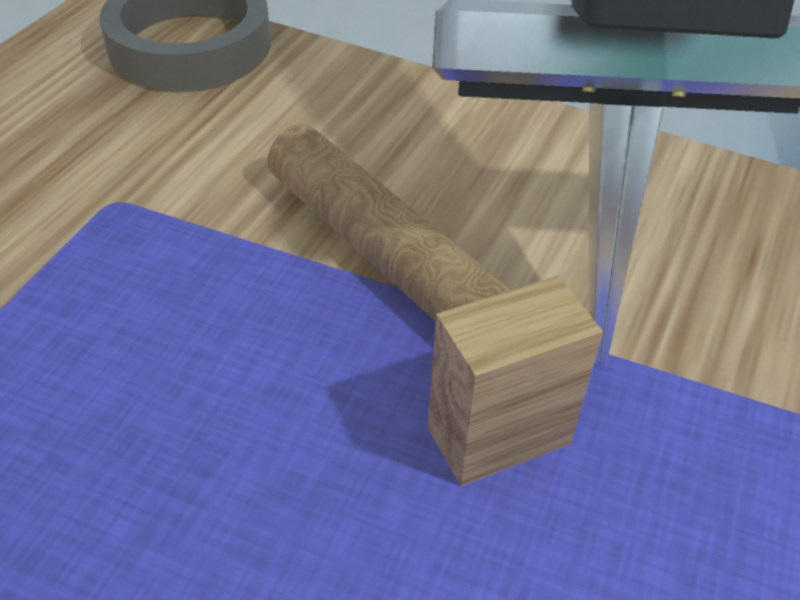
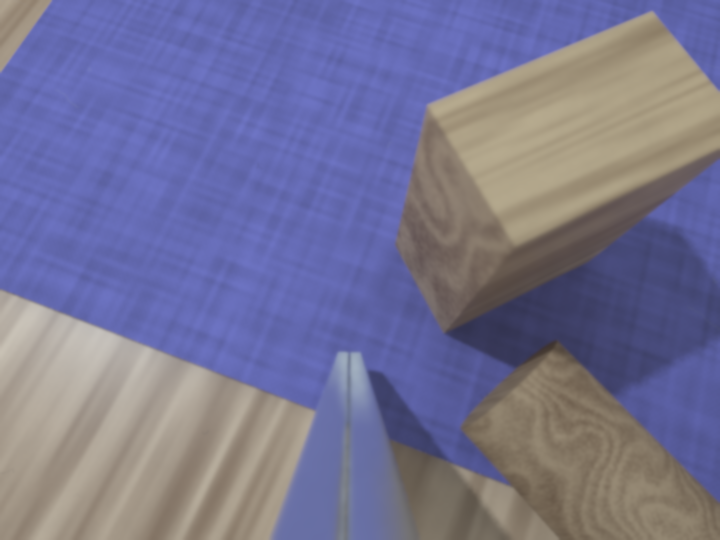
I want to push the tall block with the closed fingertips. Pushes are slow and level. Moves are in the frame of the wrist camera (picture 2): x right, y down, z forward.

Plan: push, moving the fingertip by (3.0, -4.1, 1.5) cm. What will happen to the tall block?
It slides, and turns clockwise by about 15° (seen from above).
